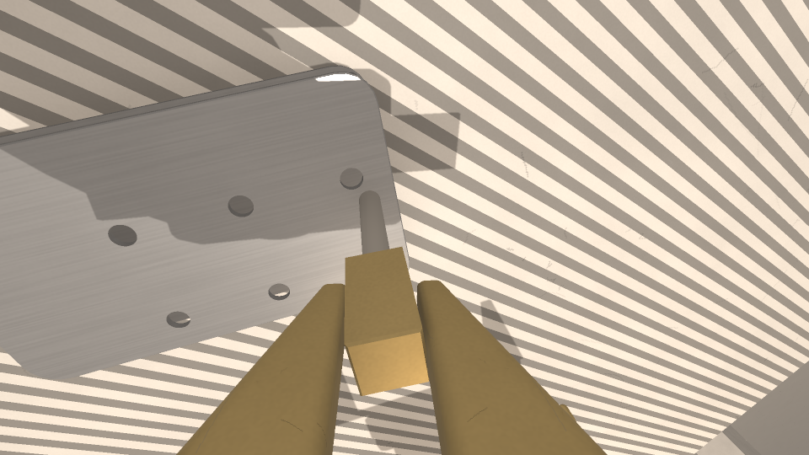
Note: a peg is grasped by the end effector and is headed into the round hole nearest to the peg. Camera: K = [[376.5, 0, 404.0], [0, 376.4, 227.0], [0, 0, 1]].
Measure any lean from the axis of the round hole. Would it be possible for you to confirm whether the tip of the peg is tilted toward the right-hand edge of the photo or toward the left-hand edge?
It is tilted toward the right-hand edge.
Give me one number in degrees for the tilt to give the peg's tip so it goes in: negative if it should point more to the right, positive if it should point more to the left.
+4.9°
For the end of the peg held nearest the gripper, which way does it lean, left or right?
left
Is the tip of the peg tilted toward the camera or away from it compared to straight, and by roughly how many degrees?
Away from the camera, 2.5°
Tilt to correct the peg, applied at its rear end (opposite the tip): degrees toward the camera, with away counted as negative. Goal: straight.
-2.5°
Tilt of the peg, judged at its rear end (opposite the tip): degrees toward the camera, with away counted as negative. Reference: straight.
2.5°
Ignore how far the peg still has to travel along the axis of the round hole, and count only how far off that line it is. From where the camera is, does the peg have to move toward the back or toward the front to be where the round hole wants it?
front
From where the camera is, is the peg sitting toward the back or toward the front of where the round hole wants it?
back
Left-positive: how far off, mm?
-4 mm
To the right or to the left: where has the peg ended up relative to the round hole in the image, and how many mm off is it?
To the right, 4 mm
